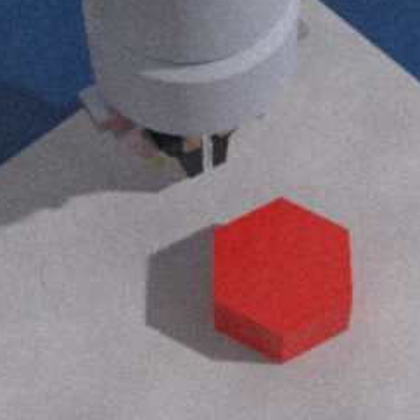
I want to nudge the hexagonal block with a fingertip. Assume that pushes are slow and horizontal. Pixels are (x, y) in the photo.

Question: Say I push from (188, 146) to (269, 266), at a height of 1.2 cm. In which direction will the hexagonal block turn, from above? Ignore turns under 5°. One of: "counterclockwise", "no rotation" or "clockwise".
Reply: no rotation
